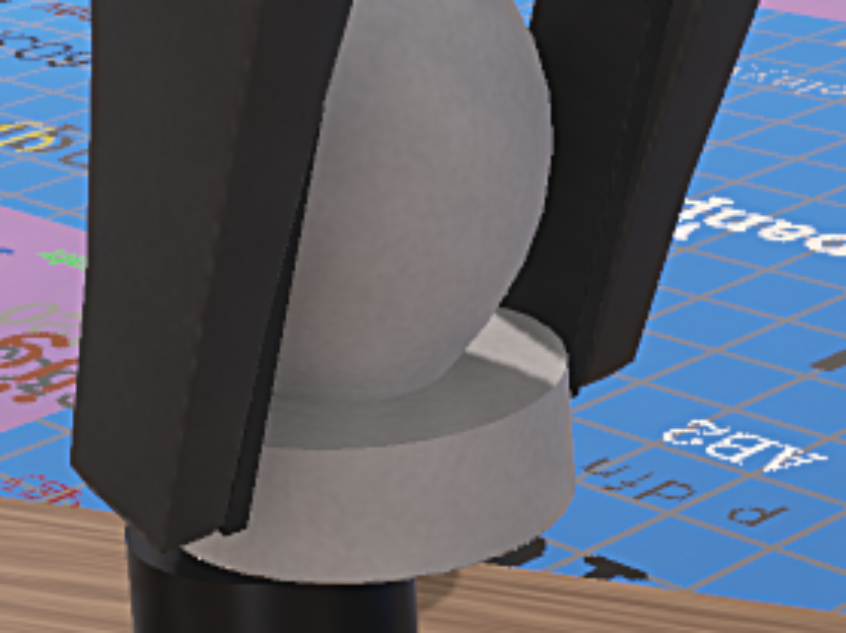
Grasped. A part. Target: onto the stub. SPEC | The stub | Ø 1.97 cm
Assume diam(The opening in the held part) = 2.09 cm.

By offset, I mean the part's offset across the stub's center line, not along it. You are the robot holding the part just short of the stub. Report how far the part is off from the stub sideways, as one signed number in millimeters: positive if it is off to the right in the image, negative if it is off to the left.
+7 mm
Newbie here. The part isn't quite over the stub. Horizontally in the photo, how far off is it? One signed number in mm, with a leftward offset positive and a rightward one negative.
-7 mm
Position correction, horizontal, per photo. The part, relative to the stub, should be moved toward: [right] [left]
Left
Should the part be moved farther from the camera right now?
Yes
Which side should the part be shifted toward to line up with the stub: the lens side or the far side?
the far side
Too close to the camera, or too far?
Too close.
